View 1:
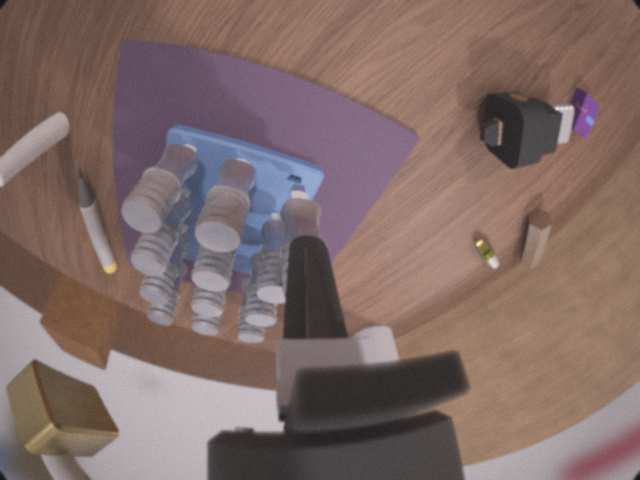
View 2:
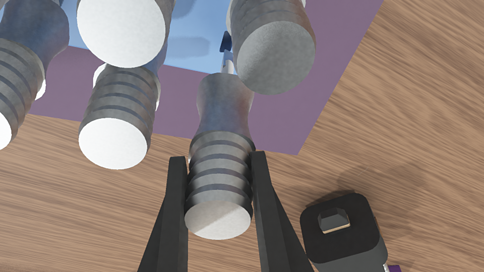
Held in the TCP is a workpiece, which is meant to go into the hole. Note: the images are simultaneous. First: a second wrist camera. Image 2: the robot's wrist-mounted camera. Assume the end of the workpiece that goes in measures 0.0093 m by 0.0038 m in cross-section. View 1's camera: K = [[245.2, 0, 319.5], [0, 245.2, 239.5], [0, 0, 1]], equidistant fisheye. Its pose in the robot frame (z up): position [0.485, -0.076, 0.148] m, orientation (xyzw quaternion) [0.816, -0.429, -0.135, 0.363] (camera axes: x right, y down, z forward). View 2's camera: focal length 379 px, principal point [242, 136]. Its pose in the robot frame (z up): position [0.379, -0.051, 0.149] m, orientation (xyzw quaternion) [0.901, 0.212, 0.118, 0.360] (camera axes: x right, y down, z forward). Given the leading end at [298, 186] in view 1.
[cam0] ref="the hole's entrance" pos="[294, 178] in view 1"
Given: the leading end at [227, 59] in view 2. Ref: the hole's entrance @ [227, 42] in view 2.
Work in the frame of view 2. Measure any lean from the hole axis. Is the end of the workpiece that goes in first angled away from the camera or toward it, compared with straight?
toward
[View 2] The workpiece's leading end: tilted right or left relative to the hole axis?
right
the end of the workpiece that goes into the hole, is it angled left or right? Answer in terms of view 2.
right
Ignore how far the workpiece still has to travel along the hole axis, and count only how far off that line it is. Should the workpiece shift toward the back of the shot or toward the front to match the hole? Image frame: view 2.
Toward the front
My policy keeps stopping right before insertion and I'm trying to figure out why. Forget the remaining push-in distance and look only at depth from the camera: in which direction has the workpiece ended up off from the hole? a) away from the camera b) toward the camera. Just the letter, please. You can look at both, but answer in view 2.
a
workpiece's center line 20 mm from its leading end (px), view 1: [300, 208]
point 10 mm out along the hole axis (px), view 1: [294, 187]
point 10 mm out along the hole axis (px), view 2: [228, 56]
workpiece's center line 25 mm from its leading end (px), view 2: [224, 101]
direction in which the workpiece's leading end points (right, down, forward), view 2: [0.01, -0.72, 0.69]
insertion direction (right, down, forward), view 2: [-0.06, -0.70, 0.71]
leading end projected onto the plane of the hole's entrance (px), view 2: [226, 47]
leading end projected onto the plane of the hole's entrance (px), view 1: [298, 179]
